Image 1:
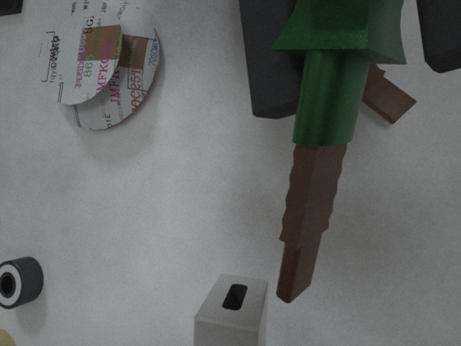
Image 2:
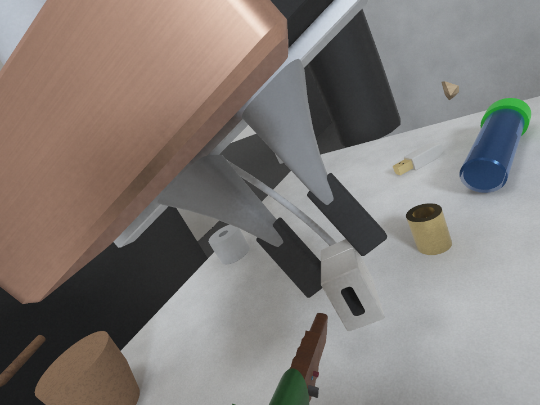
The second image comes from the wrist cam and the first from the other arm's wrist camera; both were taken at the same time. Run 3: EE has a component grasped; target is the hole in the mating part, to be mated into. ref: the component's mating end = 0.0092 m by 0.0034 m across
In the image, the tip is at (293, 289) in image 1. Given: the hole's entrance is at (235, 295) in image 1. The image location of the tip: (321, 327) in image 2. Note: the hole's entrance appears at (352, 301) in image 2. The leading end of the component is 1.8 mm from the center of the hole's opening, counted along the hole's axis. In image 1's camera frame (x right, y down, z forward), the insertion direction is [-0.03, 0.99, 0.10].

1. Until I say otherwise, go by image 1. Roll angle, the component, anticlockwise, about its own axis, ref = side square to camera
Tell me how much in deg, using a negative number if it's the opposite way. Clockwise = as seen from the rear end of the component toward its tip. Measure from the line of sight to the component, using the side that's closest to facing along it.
-25.0
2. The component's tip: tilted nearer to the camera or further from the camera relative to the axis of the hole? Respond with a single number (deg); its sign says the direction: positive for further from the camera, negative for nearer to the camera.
11.7
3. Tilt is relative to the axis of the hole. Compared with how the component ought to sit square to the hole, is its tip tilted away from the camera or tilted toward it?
Away from the camera
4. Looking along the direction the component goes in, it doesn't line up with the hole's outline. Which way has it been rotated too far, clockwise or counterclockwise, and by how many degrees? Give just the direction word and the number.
clockwise 30.5
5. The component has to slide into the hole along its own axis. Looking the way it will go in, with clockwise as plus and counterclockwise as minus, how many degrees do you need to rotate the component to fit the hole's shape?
-30.5°
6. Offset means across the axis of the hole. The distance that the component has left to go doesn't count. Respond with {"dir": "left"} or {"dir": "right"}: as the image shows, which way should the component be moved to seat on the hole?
{"dir": "left"}
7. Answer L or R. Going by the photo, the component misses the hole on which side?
R
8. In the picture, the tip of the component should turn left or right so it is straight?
right
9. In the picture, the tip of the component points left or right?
left
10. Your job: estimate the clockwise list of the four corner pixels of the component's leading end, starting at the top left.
(274, 295), (298, 276), (311, 284), (288, 304)
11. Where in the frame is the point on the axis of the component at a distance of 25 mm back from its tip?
(316, 174)
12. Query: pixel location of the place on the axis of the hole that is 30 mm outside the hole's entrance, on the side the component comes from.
(240, 149)
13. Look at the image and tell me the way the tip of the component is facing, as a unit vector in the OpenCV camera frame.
[-0.09, 0.95, 0.31]
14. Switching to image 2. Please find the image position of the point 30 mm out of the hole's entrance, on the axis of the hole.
(368, 387)
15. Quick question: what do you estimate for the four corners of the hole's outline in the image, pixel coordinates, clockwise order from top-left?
(339, 290), (351, 285), (366, 312), (354, 317)
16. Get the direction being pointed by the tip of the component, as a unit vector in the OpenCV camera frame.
[0.35, -0.13, 0.93]
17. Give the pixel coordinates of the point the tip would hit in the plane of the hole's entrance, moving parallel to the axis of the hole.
(321, 323)
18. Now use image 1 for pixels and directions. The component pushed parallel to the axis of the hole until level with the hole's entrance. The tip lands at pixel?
(293, 297)
